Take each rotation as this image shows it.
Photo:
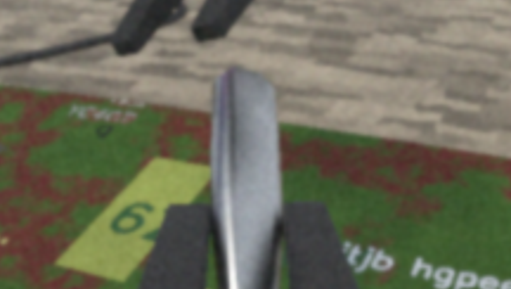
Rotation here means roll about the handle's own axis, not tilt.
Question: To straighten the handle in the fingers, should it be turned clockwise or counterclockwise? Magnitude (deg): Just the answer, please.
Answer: Counterclockwise, 23°

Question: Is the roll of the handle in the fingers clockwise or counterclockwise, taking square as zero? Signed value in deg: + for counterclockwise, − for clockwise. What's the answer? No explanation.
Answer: -23
